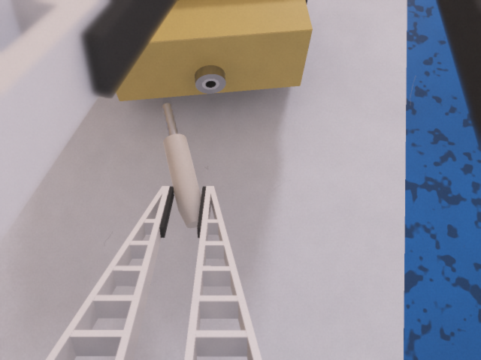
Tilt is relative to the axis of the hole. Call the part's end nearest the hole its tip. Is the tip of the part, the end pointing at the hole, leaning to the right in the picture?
No

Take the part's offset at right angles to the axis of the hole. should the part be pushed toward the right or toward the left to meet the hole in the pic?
toward the right

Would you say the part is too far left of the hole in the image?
Yes

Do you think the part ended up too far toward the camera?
Yes

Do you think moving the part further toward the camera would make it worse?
Yes

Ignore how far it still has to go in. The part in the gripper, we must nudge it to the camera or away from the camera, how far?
Away from the camera, 2 mm.
